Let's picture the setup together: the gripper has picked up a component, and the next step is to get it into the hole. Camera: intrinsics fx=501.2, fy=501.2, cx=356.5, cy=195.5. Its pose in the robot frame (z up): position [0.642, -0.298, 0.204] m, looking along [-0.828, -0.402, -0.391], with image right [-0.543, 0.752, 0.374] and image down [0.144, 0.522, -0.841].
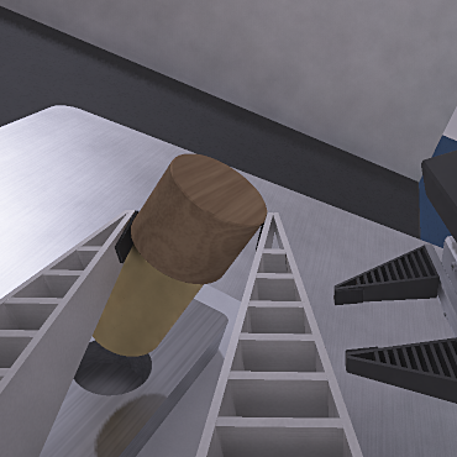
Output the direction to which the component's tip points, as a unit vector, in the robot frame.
[0.16, -0.20, -0.97]
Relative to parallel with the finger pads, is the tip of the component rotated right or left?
left
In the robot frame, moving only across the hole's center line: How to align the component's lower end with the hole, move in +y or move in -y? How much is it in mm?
0.6 mm +y
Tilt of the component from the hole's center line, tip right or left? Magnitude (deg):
15° left
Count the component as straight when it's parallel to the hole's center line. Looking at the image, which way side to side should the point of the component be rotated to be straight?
Right
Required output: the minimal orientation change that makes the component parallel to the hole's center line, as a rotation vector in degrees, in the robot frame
[12, 9, 0]
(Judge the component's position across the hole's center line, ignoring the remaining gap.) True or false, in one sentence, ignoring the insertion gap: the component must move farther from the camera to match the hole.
False, it must not move farther from the camera.
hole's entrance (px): (112,364)
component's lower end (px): (126,324)
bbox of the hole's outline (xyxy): [70, 337, 152, 395]
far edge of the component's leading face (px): (133,298)
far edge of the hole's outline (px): (119,337)
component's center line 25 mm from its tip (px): (156,282)
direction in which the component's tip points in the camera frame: [-0.60, 0.73, 0.32]
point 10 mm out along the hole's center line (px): (117,347)
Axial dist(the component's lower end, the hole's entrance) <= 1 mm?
no
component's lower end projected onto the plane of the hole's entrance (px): (116,361)
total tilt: 15°
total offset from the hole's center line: 2.1 mm
